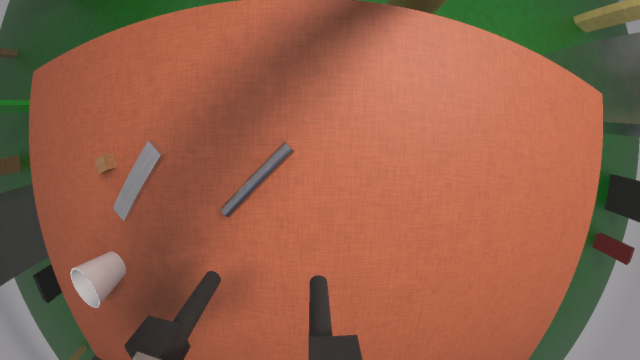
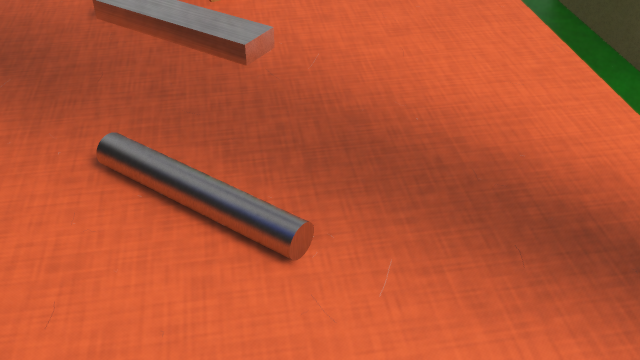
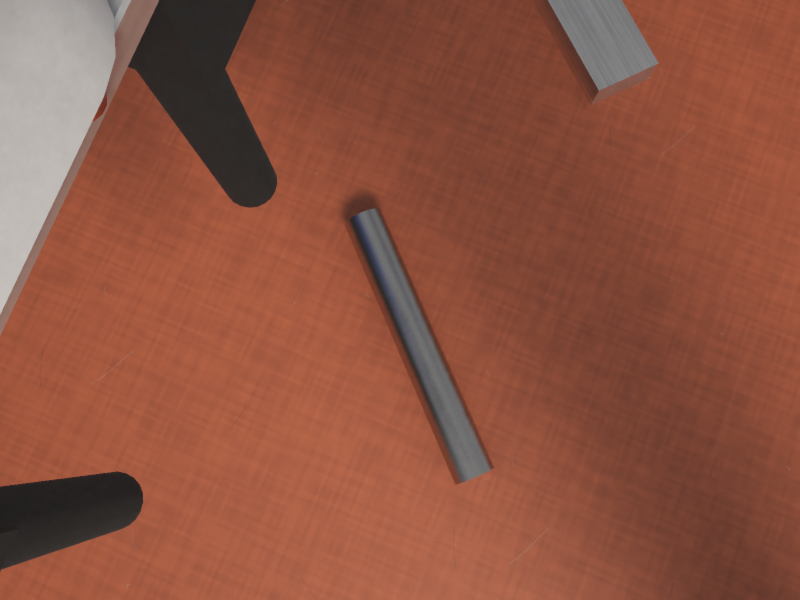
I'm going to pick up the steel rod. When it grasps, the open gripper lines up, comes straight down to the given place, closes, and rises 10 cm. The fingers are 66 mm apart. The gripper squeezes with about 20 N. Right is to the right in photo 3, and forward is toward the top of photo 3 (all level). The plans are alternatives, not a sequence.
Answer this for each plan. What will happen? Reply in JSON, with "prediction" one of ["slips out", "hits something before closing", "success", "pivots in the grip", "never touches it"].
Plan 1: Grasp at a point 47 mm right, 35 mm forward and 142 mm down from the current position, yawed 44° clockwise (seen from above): {"prediction": "success"}
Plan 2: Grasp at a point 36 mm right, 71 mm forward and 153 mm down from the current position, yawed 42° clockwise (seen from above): {"prediction": "hits something before closing"}
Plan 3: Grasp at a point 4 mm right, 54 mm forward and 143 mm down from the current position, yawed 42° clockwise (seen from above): {"prediction": "hits something before closing"}
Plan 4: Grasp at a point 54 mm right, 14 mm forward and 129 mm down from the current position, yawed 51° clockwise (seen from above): {"prediction": "never touches it"}
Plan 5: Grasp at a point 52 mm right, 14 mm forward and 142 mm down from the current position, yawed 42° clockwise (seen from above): {"prediction": "success"}
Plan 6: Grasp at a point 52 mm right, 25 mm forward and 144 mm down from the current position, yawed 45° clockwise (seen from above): {"prediction": "success"}
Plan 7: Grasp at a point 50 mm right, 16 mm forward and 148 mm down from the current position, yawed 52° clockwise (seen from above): {"prediction": "success"}
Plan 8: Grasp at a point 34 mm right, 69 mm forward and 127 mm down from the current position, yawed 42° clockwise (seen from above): {"prediction": "never touches it"}
